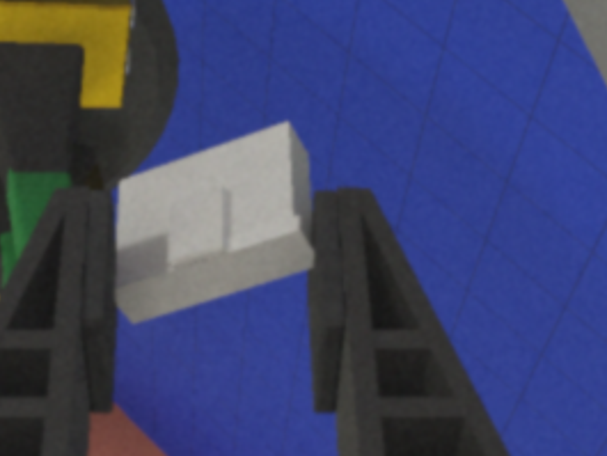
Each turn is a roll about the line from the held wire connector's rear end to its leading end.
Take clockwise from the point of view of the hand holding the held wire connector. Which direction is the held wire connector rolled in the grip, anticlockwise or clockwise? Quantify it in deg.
26° anticlockwise
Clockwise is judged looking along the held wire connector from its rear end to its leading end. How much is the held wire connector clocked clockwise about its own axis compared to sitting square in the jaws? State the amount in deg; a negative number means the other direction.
-26
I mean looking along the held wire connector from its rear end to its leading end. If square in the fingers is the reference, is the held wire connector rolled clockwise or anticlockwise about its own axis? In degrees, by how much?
26° anticlockwise
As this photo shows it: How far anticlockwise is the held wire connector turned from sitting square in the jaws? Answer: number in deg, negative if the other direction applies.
26
